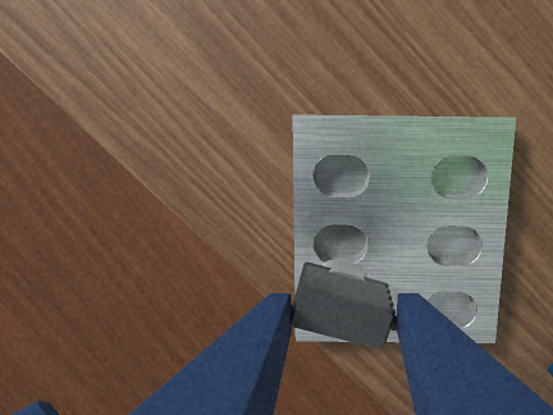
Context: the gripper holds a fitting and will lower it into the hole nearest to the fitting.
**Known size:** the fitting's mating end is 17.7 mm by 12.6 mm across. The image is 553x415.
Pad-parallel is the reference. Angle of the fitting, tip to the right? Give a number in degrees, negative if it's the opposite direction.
0.0

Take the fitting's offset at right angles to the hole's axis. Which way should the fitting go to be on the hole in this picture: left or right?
left

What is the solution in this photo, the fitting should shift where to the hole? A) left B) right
A

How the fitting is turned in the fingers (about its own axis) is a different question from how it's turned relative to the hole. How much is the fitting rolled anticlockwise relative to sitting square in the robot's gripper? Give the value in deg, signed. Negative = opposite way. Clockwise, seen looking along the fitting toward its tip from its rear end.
-15.6

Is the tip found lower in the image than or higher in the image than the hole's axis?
lower

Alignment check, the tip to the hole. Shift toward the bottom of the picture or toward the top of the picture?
up

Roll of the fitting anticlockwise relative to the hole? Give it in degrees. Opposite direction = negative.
-14.9
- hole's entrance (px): [340, 244]
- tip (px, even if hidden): [342, 279]
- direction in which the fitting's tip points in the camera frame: [0.00, -0.25, 0.97]
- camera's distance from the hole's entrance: 19.1 cm

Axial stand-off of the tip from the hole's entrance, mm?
Can't tell exactly from nearly end-on: probably 13 to 33 mm. A look from the side would settle it.
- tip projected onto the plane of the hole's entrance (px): [342, 261]
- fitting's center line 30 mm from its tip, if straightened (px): [342, 312]
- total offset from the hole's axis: 6.4 mm
